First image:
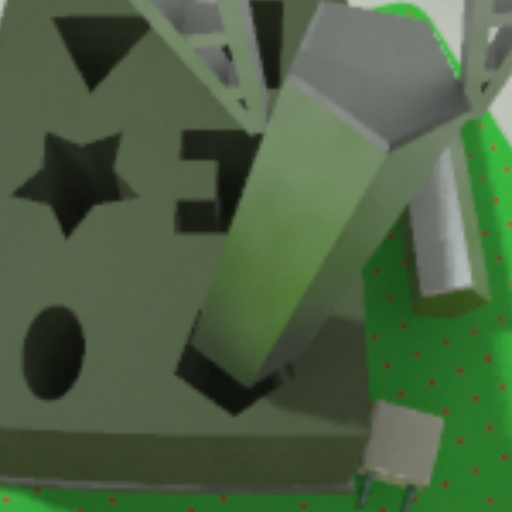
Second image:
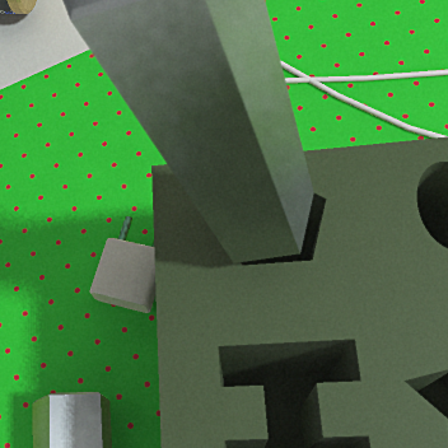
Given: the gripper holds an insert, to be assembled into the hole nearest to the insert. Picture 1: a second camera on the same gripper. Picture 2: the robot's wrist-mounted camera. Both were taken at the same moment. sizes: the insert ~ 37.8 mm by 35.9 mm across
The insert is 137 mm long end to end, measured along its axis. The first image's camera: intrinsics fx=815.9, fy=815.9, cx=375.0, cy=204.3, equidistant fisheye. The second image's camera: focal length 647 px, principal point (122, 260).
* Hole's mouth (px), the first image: (234, 356)
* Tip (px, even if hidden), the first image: (246, 332)
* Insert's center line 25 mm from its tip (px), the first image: (261, 302)
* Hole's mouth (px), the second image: (272, 219)
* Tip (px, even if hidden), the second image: (262, 218)
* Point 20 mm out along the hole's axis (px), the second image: (274, 196)
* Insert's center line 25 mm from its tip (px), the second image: (249, 189)
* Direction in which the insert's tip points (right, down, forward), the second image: [0.36, 0.32, 0.87]
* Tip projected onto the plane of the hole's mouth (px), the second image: (261, 230)
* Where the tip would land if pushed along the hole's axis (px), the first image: (247, 345)

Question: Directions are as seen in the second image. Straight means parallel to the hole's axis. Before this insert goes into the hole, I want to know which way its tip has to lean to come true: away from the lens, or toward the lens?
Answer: Toward the lens

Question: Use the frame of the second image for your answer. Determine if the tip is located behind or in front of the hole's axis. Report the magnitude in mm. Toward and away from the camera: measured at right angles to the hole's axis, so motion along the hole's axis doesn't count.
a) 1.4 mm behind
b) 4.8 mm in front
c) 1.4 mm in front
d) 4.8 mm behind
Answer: b

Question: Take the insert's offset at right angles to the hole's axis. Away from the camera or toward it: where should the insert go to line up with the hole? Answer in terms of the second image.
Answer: Away from it

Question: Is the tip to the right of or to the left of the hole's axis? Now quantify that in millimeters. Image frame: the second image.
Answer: 3.6 mm left

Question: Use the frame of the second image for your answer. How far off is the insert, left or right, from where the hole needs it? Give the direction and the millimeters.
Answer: 3.6 mm left

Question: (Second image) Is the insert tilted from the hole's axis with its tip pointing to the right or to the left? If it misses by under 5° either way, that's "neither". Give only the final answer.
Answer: Right

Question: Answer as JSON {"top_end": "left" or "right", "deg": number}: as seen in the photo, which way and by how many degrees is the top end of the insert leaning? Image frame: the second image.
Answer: {"top_end": "left", "deg": 11.3}
